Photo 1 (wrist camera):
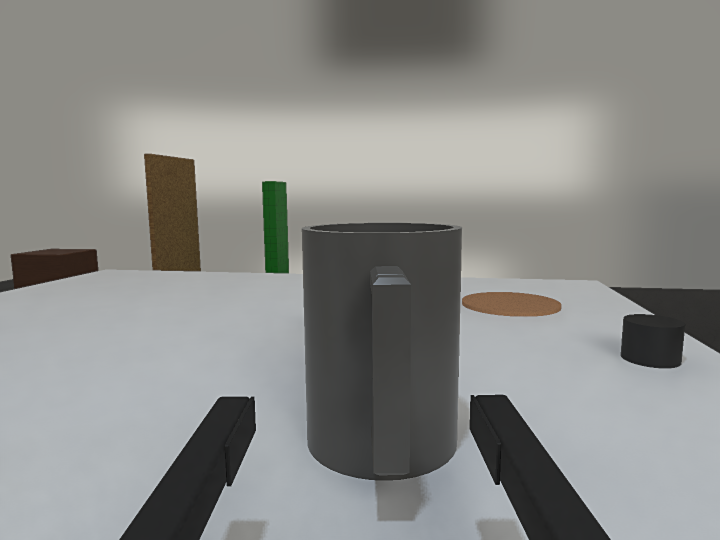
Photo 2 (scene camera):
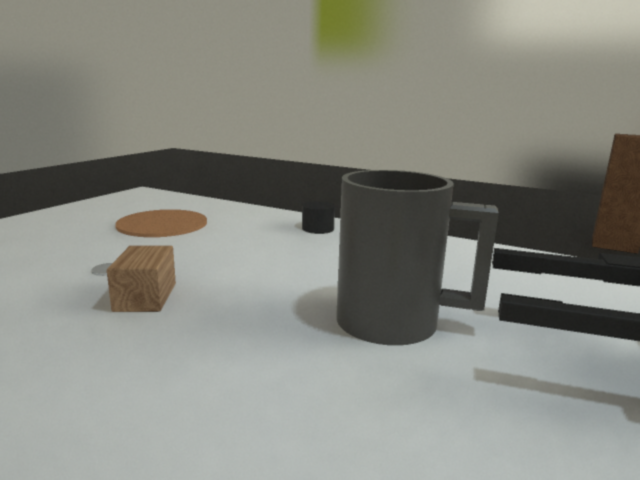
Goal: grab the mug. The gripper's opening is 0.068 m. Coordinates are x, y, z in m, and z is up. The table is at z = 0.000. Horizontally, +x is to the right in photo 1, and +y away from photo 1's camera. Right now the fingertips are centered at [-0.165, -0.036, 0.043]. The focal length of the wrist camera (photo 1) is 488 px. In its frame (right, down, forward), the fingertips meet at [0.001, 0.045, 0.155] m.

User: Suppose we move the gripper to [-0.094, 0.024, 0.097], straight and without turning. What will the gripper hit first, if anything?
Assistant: The mug

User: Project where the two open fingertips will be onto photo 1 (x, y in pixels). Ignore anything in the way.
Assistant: [447, 229] and [609, 228]

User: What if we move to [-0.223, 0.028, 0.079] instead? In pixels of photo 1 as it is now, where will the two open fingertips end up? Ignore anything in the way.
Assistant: [149, 272] and [304, 271]

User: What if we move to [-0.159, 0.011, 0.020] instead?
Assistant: [294, 416] and [456, 415]

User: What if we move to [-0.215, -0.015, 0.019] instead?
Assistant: [133, 451] and [318, 449]

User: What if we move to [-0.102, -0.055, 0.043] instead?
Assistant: [465, 442] and [710, 440]

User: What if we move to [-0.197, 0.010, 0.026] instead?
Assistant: [203, 403] and [366, 401]

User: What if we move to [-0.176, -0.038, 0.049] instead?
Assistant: [215, 400] and [434, 398]

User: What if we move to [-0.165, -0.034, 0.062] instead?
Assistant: [254, 352] and [469, 351]

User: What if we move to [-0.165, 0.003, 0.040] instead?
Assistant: [276, 377] and [447, 376]
